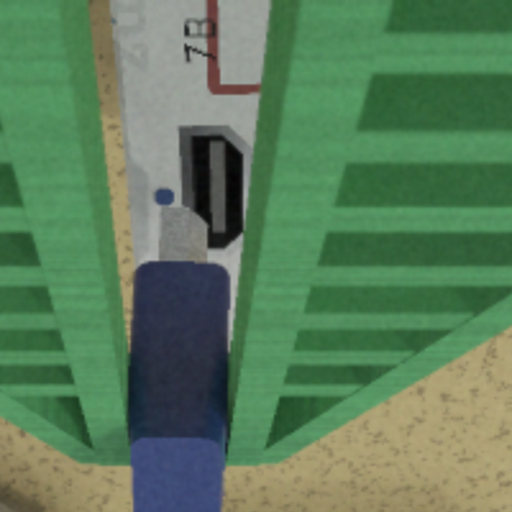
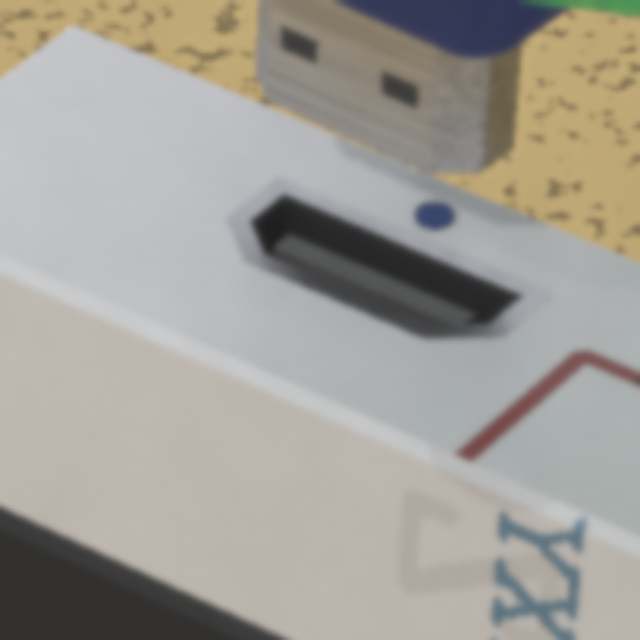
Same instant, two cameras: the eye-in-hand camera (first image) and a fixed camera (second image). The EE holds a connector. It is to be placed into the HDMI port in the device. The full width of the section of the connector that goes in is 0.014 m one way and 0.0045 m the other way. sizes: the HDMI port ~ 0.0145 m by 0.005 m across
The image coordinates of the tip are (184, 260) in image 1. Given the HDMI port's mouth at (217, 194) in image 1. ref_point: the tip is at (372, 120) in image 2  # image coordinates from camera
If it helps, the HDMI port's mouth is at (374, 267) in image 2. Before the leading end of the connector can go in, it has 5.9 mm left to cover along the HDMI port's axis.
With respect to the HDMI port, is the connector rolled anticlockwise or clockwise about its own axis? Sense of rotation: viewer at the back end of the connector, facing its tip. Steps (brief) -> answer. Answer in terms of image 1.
Across its tip, its midline runs from (161, 260) to (207, 261)
Matched to the HDMI port, that would run from (161, 260) to (207, 260)
So it's rolled about 2° clockwise
Answer: clockwise
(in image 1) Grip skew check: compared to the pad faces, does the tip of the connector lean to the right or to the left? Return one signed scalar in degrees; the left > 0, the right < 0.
-2
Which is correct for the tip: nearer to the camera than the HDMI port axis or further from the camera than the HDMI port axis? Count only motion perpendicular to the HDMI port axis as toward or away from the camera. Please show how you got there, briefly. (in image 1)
Image 1: tip at (184, 260), HDMI port at (217, 194)
Image 2: tip at (372, 120), HDMI port at (374, 267)
Let g be the gap along the axis, d the offset away from image 1's camera, and s the offset to the right in image 1
s ≈ -3.2 mm
In image 1 it looks 6.1 mm out along the axis: 0.68 g + 0.73 d + 0.01 s = 6.1
In image 2 it looks -0.5 mm across the axis (right is positive): -0.82 d - 0.57 s = -0.5
Solving: g = 6.0 mm, d = 2.8 mm
Answer: further
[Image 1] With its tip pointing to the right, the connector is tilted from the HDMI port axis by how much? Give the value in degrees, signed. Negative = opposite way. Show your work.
Tip at (184, 260)
20 mm back along its center line: (178, 422)
If it were straight, that would be at (181, 422)
The difference has a component of 3.1 px to the left
At about 10.76 px/mm, that's 3.1 / 10.76 = 0.3 mm
Its back end leans asin(0.3 / 20) = 1° that way, so its tip points to the right
Answer: +1
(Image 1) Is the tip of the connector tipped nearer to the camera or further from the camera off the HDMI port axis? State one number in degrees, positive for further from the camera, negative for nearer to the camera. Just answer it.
0
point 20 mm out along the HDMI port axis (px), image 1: (217, 352)
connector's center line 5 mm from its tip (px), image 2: (377, 35)
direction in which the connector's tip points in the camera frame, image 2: [-0.01, 0.77, 0.64]
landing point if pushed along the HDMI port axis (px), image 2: (366, 217)
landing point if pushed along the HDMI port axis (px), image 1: (185, 216)
